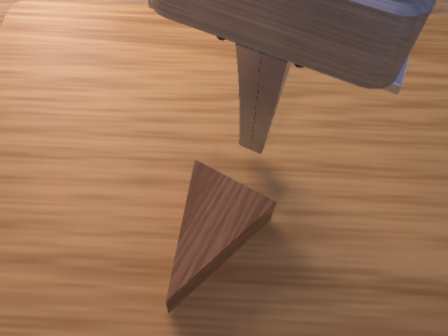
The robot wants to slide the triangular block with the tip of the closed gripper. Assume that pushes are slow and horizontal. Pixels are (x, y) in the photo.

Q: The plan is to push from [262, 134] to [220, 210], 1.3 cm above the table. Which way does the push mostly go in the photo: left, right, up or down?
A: down

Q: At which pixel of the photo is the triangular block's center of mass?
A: [213, 224]

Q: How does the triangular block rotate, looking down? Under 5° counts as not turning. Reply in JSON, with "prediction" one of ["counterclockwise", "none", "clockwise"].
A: {"prediction": "none"}
